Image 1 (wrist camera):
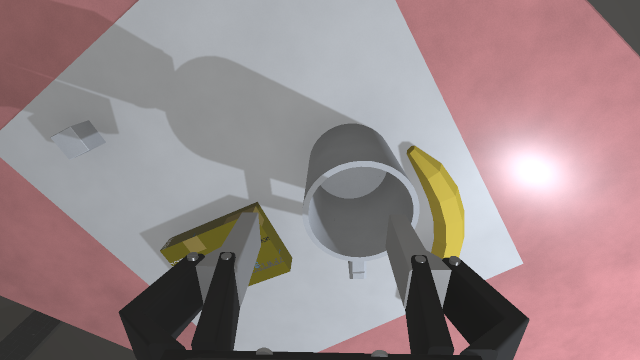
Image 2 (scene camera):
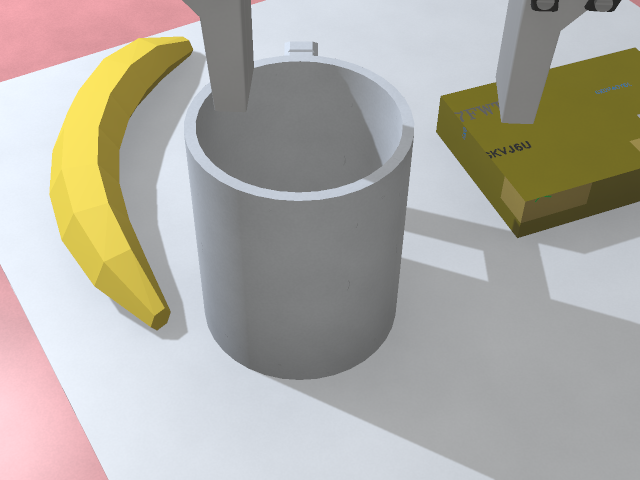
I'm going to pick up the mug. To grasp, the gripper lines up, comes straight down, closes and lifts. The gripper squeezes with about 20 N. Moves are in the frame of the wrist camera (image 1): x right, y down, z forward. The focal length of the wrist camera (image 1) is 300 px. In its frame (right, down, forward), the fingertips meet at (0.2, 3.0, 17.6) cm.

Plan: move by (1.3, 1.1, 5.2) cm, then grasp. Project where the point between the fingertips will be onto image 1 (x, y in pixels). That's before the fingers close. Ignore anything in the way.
(339, 233)

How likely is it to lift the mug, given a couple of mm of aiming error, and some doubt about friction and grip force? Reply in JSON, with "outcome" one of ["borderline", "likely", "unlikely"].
{"outcome": "likely"}

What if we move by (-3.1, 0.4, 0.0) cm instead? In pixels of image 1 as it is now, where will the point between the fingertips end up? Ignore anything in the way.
(270, 237)

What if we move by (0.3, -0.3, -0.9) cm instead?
(328, 228)
